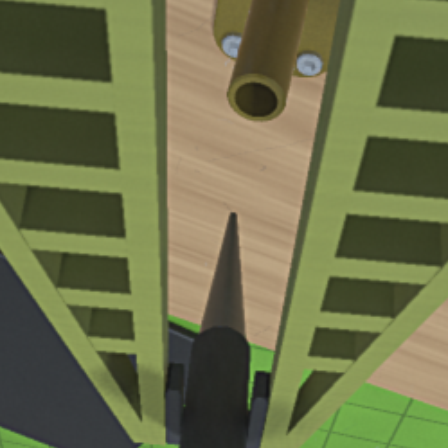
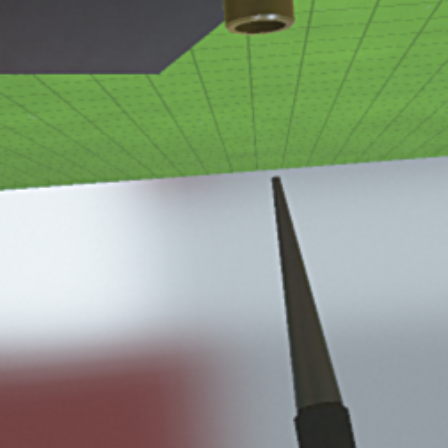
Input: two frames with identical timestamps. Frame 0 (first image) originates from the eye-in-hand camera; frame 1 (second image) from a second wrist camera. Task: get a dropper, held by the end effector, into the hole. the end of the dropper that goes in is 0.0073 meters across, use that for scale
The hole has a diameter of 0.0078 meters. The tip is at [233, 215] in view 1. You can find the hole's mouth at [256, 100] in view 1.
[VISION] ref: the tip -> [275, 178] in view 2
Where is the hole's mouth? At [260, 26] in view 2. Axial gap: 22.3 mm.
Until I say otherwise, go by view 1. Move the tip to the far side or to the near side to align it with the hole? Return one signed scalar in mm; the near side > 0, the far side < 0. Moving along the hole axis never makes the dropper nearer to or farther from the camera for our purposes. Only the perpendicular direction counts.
+5.2
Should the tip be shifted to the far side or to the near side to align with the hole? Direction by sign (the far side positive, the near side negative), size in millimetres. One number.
-5.2
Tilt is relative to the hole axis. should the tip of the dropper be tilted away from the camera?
no
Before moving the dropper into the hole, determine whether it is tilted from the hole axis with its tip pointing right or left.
Left
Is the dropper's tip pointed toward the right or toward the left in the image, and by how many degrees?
Toward the left, 4°
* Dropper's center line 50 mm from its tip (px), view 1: [216, 398]
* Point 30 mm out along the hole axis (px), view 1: [224, 229]
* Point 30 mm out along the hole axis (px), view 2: [276, 225]
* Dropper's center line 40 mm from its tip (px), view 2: [321, 418]
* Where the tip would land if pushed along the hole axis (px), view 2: [264, 34]
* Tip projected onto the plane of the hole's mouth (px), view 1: [255, 123]
